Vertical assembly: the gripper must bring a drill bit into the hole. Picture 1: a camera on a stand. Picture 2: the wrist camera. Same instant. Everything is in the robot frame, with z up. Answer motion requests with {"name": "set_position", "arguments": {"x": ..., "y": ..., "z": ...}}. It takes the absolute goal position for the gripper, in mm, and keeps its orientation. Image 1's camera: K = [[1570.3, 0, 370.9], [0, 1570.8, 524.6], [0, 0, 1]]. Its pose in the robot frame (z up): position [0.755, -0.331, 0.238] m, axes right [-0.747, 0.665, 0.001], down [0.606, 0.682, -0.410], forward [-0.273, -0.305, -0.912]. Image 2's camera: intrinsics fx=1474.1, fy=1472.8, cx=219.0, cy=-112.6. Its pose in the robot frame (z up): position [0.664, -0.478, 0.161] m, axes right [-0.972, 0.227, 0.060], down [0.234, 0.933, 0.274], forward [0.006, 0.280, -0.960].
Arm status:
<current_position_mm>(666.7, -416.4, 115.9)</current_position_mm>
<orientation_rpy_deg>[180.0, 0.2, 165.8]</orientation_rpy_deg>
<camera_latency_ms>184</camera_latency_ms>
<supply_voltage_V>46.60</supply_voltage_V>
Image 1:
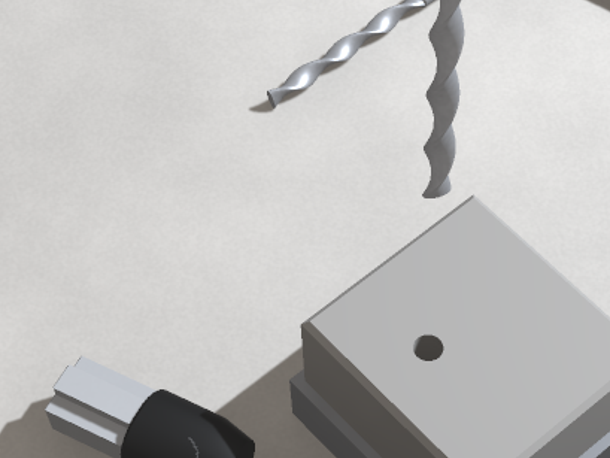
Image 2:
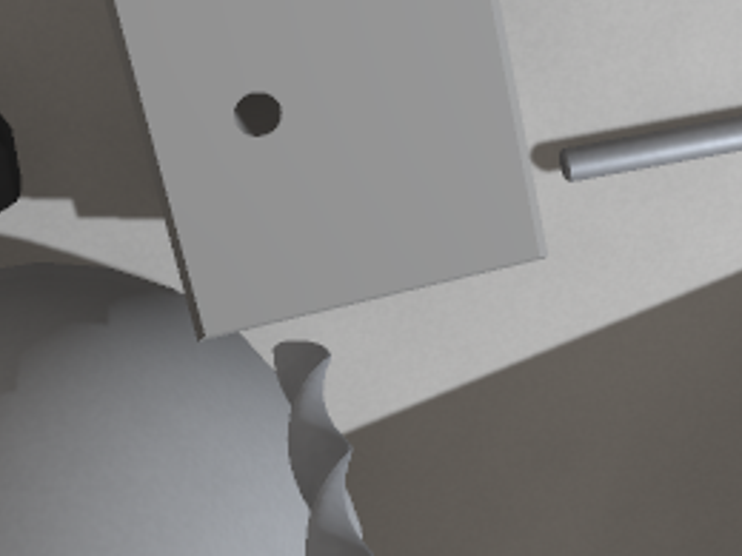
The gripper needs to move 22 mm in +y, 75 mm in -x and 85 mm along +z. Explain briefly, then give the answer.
Now at (666.7, -416.4, 115.9)
Move by (-75.0, 22.0, 85.0)
x: 666.7 - 75.0 = 591.7
y: -416.4 + 22.0 = -394.4
z: 115.9 + 85.0 = 200.9
Final answer: {"name": "set_position", "arguments": {"x": 591.7, "y": -394.4, "z": 200.9}}
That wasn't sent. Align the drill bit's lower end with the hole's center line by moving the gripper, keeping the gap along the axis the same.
{"name": "set_position", "arguments": {"x": 666.4, "y": -416.3, "z": 115.9}}
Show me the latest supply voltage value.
46.60 V
